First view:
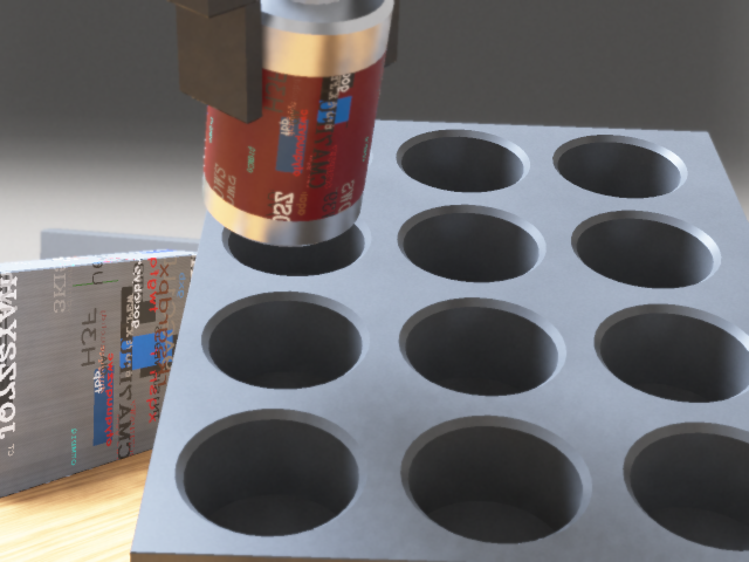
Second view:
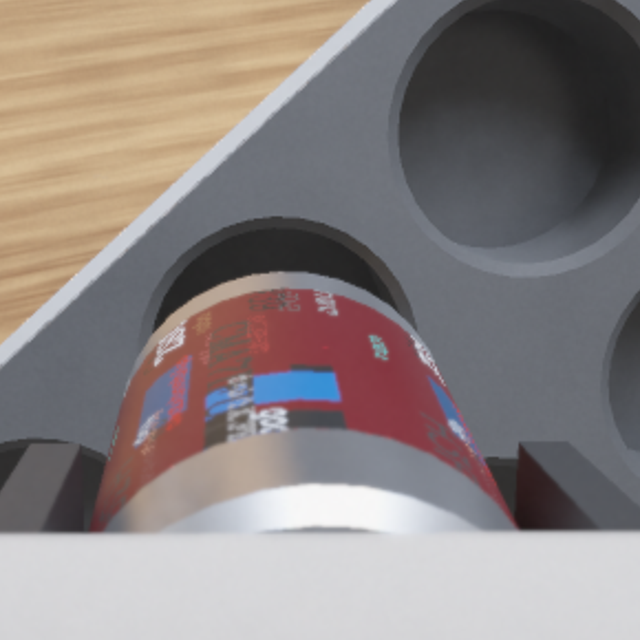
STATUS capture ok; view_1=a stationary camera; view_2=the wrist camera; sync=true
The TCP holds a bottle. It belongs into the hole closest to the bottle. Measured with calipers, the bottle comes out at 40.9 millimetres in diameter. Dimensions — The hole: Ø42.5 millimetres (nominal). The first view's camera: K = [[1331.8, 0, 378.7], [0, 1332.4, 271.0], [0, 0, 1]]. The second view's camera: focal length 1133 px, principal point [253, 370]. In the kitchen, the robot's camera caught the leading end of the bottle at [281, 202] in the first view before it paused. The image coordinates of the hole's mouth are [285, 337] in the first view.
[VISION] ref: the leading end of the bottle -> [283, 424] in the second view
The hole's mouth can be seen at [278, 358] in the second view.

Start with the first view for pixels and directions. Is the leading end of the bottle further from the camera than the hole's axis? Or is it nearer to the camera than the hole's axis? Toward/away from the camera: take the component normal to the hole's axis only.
nearer
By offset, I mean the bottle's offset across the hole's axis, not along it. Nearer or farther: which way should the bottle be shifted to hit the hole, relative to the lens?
Farther
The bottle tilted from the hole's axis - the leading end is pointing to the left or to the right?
left
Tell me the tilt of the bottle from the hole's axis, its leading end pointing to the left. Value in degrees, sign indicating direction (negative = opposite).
+5.3
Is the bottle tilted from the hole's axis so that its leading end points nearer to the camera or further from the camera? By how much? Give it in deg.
6.1° further
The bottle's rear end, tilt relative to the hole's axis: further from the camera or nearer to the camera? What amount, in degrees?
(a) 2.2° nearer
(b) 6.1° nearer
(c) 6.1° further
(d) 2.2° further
b
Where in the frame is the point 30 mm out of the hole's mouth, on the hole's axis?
[285, 245]
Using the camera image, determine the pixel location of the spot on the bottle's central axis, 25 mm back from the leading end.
[291, 120]
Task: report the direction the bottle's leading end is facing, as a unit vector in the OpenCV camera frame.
[-0.14, 0.78, 0.62]
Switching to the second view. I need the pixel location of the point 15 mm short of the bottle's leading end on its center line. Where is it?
[289, 474]
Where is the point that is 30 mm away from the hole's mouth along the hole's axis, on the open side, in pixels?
[288, 401]
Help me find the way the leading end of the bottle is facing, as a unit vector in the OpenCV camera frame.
[-0.02, -0.34, 0.94]
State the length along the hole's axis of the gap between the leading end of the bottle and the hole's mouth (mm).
43
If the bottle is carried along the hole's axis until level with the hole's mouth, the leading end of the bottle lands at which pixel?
[270, 357]
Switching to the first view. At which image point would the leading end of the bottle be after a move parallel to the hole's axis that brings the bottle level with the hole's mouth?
[282, 339]
